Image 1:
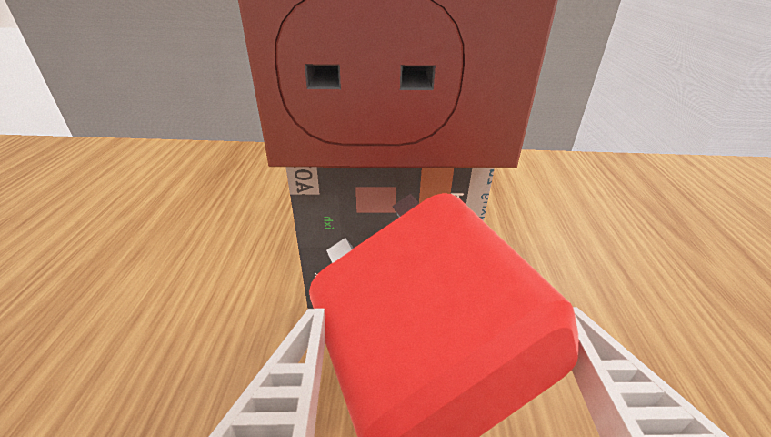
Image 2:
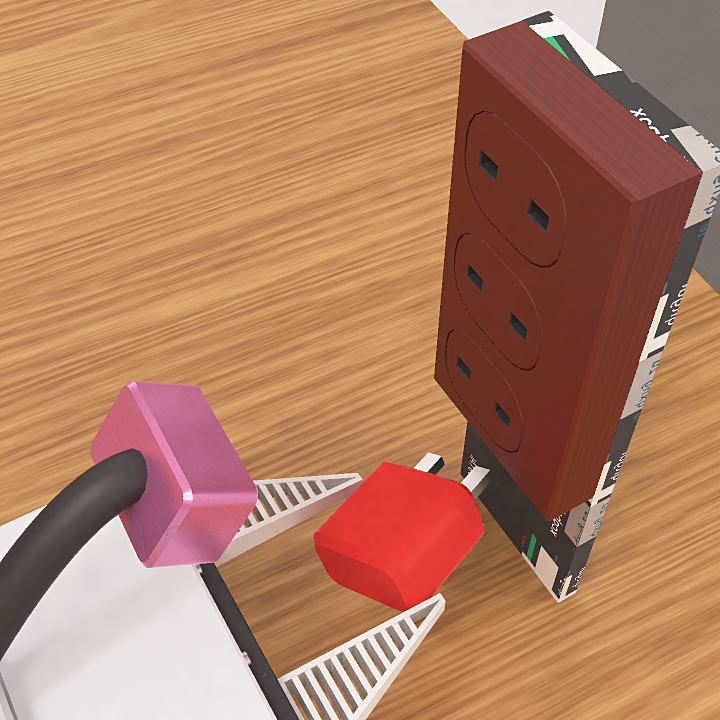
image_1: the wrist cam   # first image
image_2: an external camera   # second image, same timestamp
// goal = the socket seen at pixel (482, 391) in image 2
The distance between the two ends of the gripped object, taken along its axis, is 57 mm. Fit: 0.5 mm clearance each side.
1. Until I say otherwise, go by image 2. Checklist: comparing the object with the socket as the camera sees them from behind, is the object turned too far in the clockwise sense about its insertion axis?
No
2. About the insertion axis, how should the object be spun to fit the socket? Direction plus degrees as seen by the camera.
CW 27°
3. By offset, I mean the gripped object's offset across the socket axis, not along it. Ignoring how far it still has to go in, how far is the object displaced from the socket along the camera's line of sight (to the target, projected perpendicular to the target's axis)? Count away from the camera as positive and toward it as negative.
+35 mm
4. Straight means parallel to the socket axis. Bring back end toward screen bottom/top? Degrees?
Toward screen top, 18°
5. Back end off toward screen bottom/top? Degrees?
Toward screen bottom, 18°
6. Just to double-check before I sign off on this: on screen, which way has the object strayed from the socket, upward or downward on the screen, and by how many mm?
Downward, 19 mm
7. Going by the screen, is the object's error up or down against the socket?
The error is down on the screen.
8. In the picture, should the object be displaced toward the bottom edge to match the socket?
No
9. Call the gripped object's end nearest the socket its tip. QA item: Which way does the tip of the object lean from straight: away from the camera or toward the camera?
The tip leans 11° away from the camera.
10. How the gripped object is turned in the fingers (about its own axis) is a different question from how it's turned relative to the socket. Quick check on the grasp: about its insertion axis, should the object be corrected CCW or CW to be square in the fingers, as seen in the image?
CW
